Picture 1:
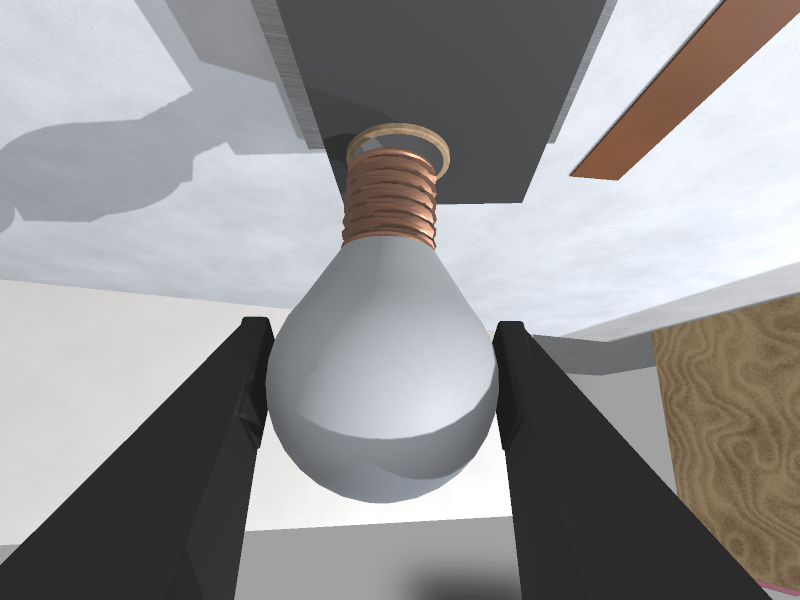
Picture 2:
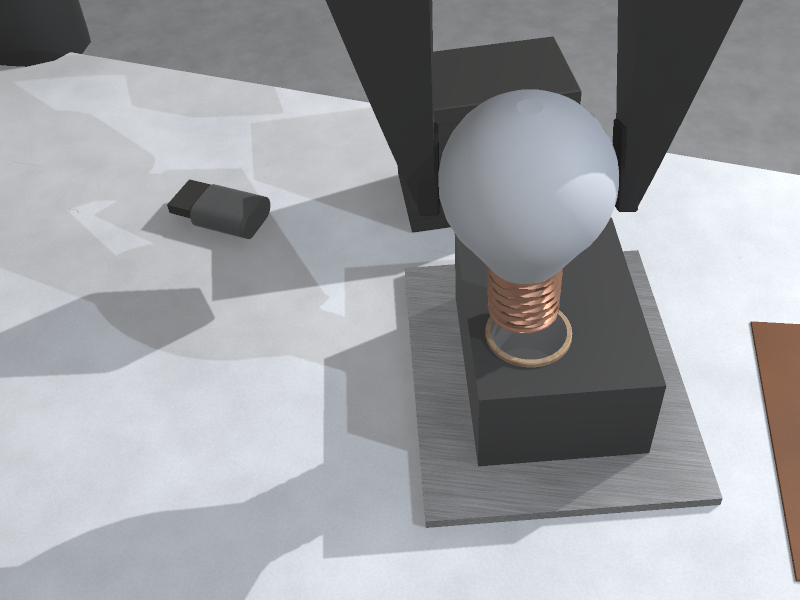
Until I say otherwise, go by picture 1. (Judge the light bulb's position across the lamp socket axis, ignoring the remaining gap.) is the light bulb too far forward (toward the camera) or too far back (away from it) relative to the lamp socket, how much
too far forward, 4.7 mm
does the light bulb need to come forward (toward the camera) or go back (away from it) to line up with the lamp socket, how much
back, 4.7 mm
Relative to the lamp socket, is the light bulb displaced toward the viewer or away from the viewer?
Toward the viewer
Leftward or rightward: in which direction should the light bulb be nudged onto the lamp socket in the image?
Rightward
